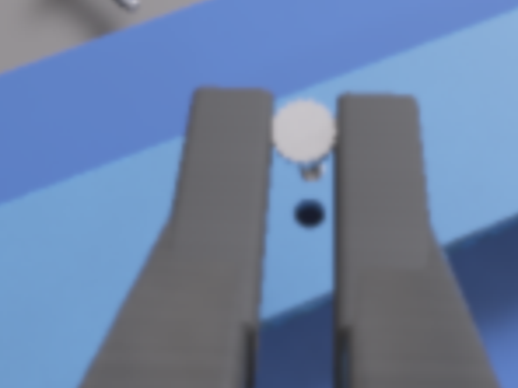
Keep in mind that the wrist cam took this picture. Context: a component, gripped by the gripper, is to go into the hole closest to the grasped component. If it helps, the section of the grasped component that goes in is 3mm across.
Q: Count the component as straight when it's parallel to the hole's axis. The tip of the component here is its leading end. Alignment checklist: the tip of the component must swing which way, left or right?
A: left

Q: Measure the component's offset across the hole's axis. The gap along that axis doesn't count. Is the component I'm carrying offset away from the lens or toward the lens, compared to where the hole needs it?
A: It's offset away from the lens.

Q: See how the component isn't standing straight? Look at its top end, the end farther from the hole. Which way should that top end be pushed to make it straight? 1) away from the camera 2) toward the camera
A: 1

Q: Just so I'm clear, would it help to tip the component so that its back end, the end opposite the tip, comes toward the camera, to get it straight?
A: No

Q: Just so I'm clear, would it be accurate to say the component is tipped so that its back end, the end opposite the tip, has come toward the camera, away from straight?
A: Yes
